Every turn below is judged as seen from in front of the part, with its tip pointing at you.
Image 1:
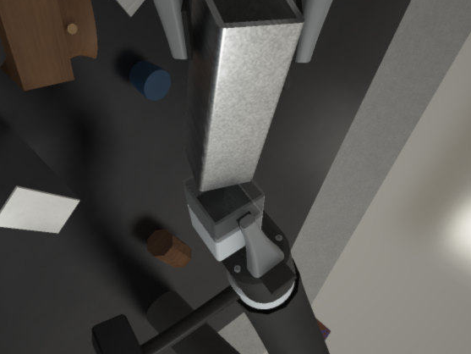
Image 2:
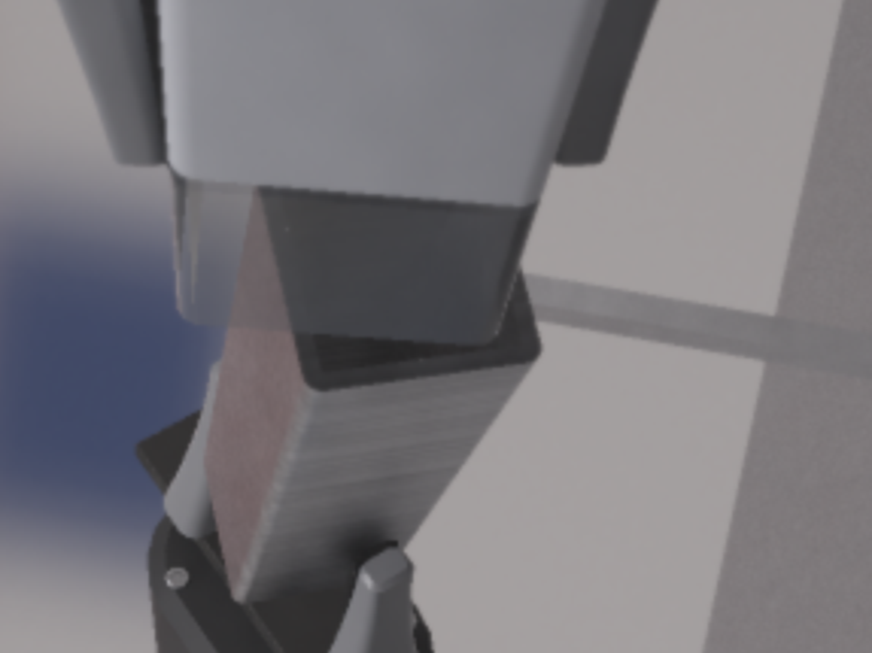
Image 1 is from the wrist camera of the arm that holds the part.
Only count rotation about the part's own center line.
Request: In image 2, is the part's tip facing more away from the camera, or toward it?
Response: toward
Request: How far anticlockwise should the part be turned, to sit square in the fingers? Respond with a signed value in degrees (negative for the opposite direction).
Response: +20.8
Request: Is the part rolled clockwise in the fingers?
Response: yes
